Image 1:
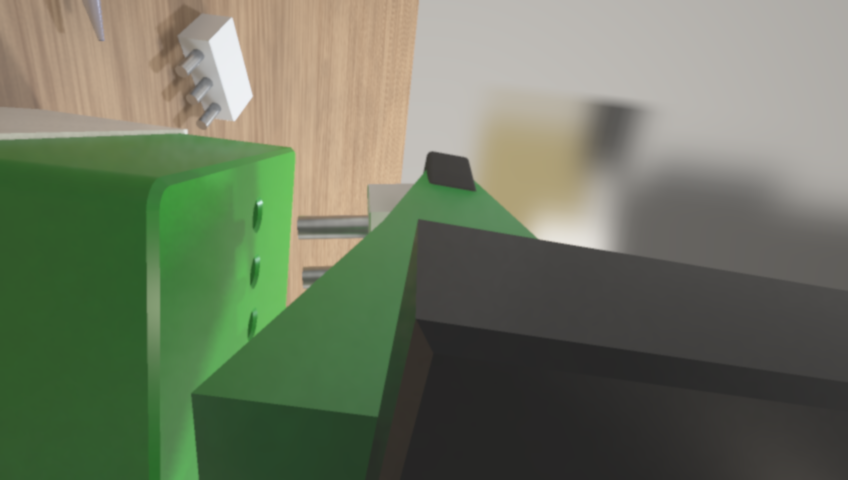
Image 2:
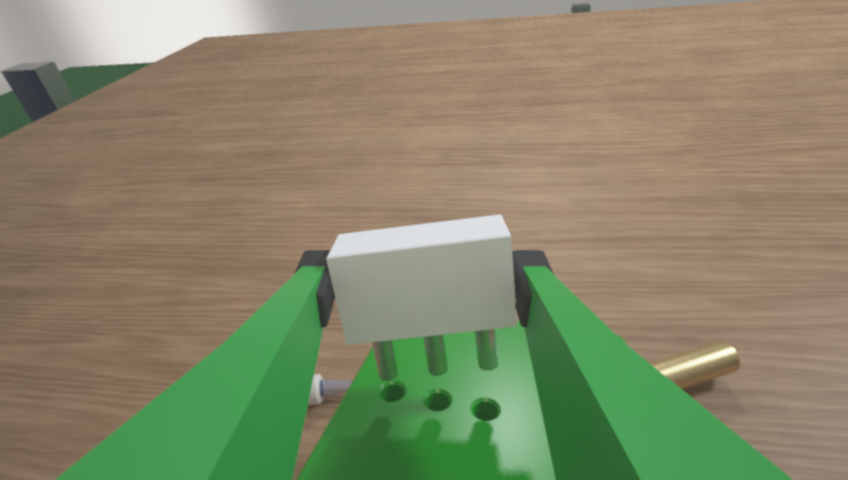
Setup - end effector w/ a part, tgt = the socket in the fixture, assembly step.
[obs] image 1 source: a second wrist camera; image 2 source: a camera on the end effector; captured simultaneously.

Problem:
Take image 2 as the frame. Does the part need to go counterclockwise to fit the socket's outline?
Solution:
No

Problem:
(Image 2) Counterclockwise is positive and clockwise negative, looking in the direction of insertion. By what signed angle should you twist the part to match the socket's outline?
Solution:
-16°

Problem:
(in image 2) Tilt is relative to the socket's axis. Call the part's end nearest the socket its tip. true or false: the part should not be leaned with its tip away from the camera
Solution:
false
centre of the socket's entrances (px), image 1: [255, 271]
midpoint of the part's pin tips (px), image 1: [303, 277]
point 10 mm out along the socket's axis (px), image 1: [303, 276]
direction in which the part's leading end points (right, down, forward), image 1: [-0.99, 0.02, -0.14]
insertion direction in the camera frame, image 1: [-0.99, -0.11, -0.11]
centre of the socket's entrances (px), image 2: [437, 399]
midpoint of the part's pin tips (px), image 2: [438, 369]
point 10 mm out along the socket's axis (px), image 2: [436, 369]
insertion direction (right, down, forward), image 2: [0.04, 0.89, 0.46]
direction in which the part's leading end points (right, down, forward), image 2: [0.13, 0.92, 0.37]
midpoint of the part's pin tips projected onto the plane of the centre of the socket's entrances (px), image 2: [439, 399]
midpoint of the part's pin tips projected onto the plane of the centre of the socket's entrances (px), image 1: [255, 273]
